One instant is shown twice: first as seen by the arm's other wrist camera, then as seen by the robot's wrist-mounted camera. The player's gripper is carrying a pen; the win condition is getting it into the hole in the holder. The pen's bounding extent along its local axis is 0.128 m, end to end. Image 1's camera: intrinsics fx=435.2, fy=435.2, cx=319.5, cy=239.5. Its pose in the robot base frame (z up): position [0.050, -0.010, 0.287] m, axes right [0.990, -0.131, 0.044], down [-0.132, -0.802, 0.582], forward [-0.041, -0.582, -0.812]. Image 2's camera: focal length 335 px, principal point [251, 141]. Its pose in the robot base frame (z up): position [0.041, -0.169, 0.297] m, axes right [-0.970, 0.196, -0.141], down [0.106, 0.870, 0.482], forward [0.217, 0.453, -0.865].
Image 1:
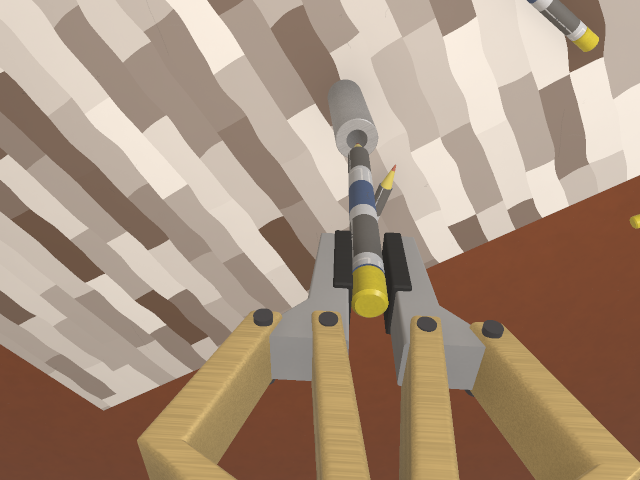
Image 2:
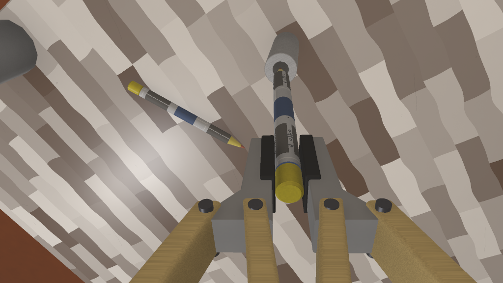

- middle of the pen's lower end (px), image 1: [357, 143]
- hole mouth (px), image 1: [357, 139]
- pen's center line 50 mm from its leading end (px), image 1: [360, 184]
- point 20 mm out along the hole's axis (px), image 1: [361, 156]
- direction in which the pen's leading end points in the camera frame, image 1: [0.05, -0.53, 0.85]
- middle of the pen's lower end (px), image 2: [280, 68]
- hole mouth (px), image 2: [280, 69]
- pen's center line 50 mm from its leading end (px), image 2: [282, 99]
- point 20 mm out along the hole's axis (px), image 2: [278, 78]
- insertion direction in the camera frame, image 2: [0.14, -0.48, 0.86]
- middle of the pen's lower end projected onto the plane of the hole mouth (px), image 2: [280, 67]
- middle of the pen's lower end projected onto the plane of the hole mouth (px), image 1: [357, 142]
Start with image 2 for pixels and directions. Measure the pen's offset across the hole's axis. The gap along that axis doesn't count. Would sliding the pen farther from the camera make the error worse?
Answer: No
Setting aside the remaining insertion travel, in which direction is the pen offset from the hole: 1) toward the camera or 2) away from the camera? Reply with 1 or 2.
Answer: 1
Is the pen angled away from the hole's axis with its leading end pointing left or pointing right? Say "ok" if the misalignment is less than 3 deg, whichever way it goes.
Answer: left
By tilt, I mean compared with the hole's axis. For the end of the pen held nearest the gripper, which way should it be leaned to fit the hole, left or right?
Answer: left
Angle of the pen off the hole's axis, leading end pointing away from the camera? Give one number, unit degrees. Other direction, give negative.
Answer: -2.1
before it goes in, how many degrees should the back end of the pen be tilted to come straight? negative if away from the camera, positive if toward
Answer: +2.1°
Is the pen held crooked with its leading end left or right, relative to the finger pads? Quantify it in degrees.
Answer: 0.0 deg
